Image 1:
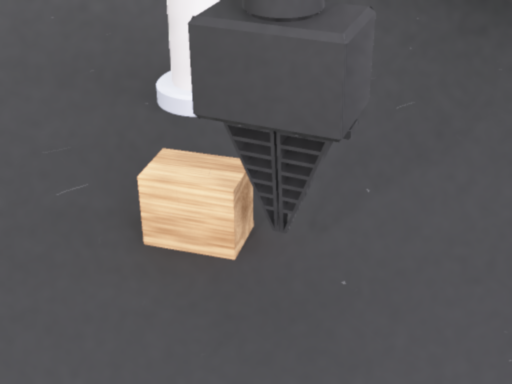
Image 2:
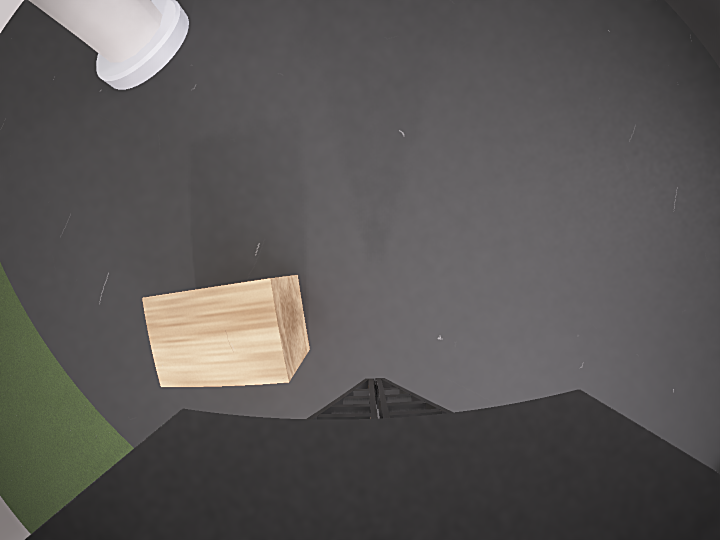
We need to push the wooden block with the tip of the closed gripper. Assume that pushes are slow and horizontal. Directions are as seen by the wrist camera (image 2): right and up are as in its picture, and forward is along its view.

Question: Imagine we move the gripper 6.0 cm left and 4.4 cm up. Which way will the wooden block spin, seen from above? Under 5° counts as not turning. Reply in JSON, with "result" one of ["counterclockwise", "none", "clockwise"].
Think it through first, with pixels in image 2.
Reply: The push goes from (374, 384) to (246, 290).
In image 2, it goes mostly left.
The center of mass is at (231, 327). Projected to the push's height, it's at (222, 331).
The push's line passes above the center of mass.
Pushing left, above the center of mass, turns it counterclockwise.
Answer: {"result": "counterclockwise"}

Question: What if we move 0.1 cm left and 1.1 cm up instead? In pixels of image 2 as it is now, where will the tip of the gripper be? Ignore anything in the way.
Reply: (373, 362)

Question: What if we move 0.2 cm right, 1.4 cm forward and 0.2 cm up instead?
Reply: (376, 370)

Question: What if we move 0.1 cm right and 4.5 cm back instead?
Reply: (382, 431)

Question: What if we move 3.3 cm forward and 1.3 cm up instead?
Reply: (372, 341)
